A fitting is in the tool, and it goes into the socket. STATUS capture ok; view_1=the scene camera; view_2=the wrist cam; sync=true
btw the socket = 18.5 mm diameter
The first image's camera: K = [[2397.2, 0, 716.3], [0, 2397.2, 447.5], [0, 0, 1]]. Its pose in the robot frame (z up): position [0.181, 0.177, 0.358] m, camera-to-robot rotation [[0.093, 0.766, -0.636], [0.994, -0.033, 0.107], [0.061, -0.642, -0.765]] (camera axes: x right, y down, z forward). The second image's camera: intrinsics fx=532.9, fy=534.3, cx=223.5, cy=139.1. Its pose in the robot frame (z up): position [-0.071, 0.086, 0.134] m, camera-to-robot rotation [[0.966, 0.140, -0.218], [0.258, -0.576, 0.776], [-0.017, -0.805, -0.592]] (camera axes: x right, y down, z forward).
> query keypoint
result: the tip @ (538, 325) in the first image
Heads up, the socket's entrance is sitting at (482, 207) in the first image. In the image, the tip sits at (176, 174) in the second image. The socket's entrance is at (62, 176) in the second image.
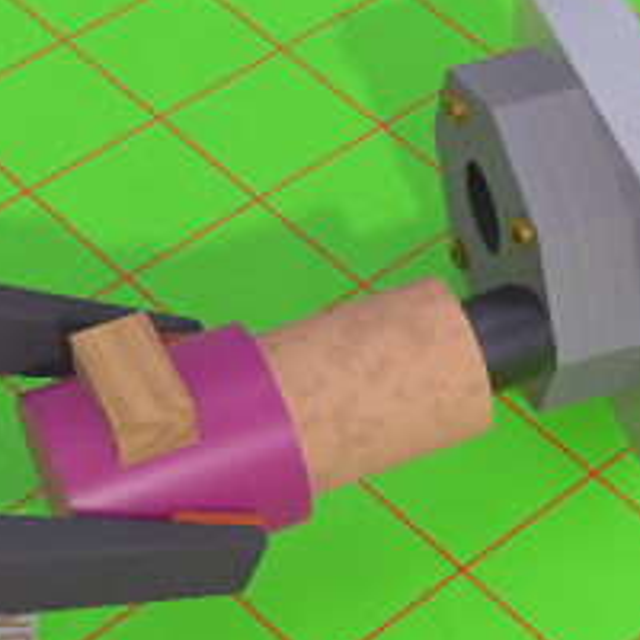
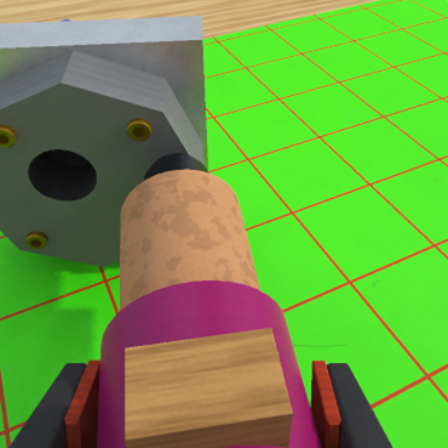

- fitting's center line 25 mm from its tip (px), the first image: (411, 370)
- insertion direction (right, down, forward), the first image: [0.91, -0.27, 0.30]
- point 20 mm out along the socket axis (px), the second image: (47, 229)
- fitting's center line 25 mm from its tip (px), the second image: (184, 241)
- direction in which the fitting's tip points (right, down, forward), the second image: [-0.15, -0.59, 0.79]
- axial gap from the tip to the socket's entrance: 0.8 mm
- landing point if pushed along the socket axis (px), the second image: (176, 172)
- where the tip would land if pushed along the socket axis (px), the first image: (542, 324)
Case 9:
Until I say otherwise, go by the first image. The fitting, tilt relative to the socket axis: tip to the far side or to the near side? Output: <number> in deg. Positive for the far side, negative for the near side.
3
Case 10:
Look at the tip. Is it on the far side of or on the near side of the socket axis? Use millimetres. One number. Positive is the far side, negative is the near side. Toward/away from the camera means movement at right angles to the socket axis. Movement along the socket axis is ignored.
-20.3
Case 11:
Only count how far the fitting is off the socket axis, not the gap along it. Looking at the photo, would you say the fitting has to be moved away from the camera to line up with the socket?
Yes
